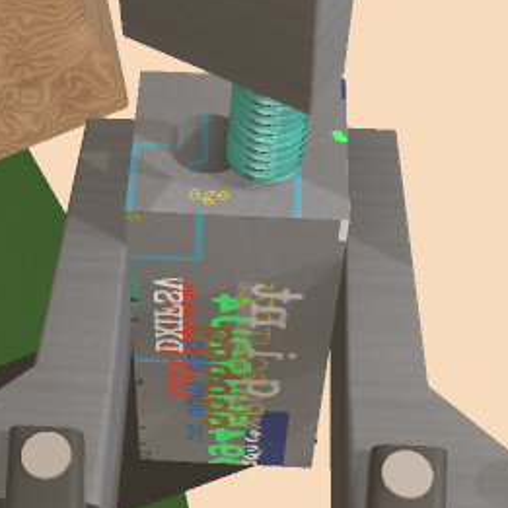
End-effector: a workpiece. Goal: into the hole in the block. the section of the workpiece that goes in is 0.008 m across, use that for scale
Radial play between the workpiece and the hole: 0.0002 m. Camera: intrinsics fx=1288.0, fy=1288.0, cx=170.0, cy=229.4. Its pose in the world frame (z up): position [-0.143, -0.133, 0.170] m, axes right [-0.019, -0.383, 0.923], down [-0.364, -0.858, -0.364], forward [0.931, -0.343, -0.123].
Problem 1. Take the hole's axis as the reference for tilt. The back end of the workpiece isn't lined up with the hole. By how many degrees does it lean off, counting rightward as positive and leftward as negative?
+3°

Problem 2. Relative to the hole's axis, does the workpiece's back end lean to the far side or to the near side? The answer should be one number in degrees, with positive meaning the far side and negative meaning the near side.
0

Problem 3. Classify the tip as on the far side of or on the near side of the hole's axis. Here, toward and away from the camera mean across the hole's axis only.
near side

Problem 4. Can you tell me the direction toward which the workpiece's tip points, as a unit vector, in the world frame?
[0.50, -0.79, -0.35]

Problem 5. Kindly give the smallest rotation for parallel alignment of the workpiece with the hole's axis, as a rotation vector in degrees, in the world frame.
[-2, -1, 0]

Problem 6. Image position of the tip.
[264, 156]

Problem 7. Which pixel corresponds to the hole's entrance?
[208, 143]

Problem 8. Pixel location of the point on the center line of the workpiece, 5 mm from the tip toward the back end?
[268, 122]

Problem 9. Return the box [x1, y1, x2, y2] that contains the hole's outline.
[168, 114, 248, 173]

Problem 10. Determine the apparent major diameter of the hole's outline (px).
81

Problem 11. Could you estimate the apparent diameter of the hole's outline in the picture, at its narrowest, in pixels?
59

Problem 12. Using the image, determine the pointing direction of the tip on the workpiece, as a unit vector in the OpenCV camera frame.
[-0.03, 0.63, 0.78]

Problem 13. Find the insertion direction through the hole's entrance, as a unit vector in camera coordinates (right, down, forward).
[0.01, 0.62, 0.78]

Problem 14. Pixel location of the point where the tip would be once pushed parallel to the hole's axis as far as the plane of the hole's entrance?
[263, 170]

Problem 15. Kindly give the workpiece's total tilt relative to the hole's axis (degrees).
3
